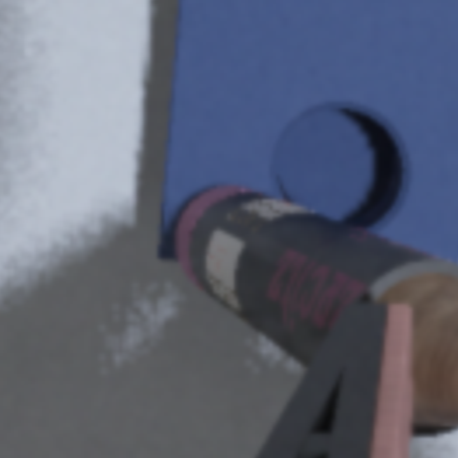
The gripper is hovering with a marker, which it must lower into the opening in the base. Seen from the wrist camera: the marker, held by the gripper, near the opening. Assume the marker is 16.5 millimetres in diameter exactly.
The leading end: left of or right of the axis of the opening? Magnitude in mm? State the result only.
left, 16.4 mm

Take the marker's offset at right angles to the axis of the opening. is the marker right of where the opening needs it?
no

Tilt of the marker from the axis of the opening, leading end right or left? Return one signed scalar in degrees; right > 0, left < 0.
-13

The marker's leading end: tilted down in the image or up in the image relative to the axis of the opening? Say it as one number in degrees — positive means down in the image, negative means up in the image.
0

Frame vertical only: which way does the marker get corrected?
Toward the top

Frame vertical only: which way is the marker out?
Toward the bottom
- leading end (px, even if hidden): (230, 241)
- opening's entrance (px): (340, 172)
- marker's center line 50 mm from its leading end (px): (312, 285)
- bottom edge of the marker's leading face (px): (232, 290)
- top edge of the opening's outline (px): (339, 108)
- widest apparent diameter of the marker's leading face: 98 px
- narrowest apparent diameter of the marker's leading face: 97 px
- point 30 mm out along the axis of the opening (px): (349, 189)
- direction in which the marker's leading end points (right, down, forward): [-0.34, -0.20, 0.92]

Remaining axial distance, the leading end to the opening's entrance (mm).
Can't tell exactly when looking along the axis: probably 0 to 9 mm. A side view would help.
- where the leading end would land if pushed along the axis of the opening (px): (231, 238)
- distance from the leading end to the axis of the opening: 19.1 mm
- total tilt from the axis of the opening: 13°
